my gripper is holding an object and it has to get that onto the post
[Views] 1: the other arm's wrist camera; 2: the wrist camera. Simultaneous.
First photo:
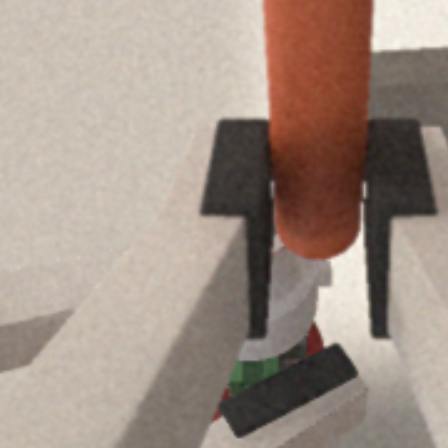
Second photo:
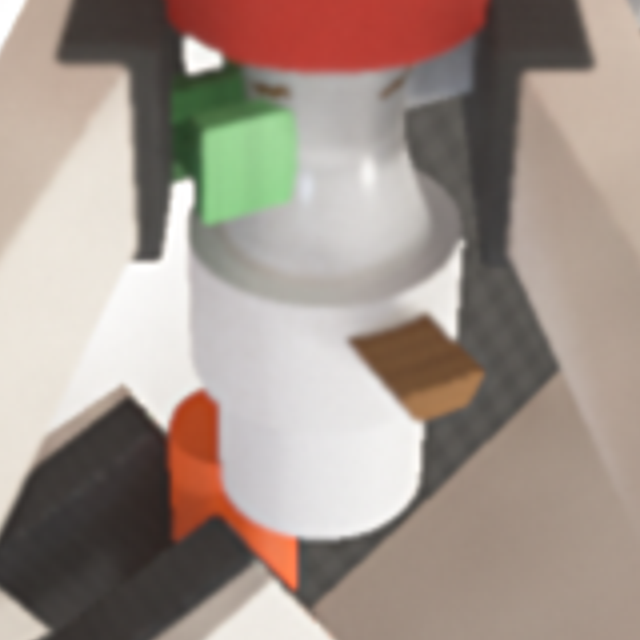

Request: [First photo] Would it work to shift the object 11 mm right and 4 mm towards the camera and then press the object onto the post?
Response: Yes. It's already straight, so go ahead.
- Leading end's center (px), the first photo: (240, 211)
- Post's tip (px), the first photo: (318, 223)
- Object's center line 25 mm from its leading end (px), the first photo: (249, 291)
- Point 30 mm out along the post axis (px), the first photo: (318, 316)
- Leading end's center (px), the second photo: (320, 471)
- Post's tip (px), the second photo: (232, 423)
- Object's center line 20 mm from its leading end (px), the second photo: (322, 300)
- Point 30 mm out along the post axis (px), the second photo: (226, 163)
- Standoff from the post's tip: 2 mm
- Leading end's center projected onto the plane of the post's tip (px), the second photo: (319, 484)
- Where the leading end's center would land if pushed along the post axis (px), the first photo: (239, 205)
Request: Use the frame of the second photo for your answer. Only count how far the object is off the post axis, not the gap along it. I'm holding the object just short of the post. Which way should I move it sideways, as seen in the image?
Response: Left.
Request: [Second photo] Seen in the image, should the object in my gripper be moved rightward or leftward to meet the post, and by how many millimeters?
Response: Leftward, 8 mm
